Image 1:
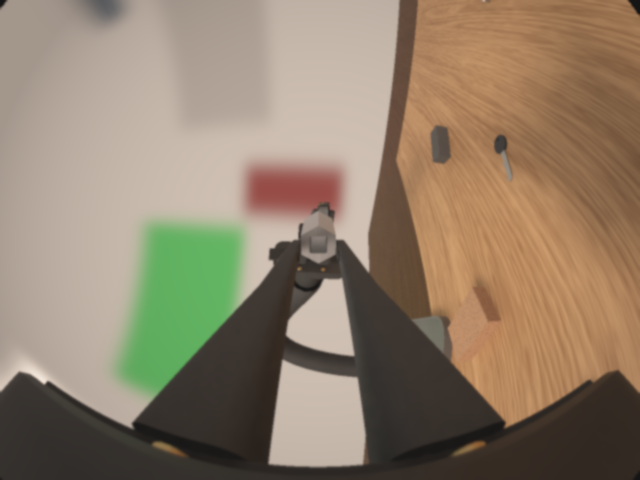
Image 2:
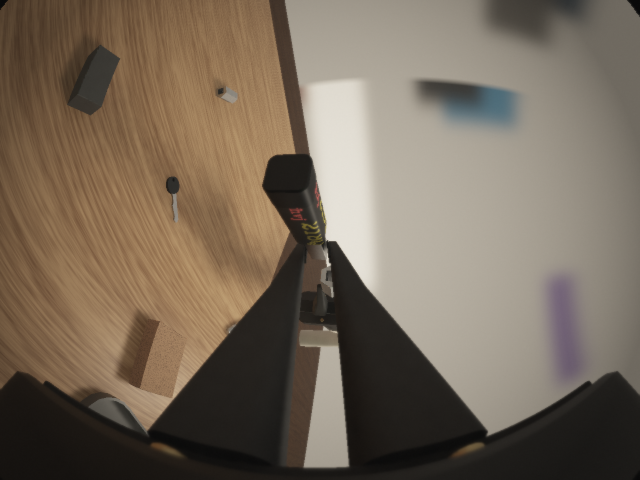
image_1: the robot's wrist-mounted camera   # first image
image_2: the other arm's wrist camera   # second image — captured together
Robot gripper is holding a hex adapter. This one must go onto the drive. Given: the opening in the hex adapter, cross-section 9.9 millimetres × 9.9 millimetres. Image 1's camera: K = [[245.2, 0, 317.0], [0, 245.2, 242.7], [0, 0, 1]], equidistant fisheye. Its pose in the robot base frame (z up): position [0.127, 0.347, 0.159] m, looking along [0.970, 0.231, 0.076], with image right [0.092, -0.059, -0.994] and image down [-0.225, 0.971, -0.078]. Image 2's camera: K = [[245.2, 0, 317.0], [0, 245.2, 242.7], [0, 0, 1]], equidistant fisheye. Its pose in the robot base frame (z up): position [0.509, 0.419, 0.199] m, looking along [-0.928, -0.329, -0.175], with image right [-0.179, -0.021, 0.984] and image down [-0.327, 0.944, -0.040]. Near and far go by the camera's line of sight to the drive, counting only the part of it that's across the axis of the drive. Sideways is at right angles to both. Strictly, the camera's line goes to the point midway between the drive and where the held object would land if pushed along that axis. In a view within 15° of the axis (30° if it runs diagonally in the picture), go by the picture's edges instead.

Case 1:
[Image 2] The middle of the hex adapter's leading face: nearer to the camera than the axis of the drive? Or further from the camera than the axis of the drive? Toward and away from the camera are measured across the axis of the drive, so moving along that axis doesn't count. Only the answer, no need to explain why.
Nearer
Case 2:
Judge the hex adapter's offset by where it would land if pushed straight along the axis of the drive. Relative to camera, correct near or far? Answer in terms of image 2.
Far
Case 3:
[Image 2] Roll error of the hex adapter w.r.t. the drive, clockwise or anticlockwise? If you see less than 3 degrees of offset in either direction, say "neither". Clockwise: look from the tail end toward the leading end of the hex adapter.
neither
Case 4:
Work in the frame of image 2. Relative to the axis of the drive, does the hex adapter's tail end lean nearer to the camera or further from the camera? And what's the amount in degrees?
5 degrees nearer
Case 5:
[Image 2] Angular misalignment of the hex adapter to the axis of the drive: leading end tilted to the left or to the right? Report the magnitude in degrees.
5 degrees right
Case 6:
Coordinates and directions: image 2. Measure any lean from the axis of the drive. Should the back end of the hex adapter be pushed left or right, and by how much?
Right, 5°
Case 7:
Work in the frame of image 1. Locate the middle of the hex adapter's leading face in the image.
[318, 226]
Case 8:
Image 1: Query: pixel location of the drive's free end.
[323, 214]
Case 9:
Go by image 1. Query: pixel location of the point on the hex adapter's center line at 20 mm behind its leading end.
[318, 234]
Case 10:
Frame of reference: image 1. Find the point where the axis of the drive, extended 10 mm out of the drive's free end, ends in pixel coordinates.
[322, 215]
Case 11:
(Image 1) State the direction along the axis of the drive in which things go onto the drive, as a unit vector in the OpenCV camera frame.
[0.04, -0.23, 0.97]
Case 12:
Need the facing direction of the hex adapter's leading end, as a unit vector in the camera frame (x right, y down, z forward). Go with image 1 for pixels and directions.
[0.00, -0.33, 0.94]
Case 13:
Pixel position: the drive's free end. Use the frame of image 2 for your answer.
[319, 252]
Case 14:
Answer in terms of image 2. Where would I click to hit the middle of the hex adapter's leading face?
[331, 275]
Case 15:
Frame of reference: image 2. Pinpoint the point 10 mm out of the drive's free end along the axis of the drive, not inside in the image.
[321, 256]
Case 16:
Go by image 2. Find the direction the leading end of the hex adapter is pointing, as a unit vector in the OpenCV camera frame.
[-0.08, -0.42, -0.90]
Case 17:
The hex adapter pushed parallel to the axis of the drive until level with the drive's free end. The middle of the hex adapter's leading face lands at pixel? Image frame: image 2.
[323, 253]
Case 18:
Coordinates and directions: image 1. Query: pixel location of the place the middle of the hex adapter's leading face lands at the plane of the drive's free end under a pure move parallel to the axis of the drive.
[321, 214]
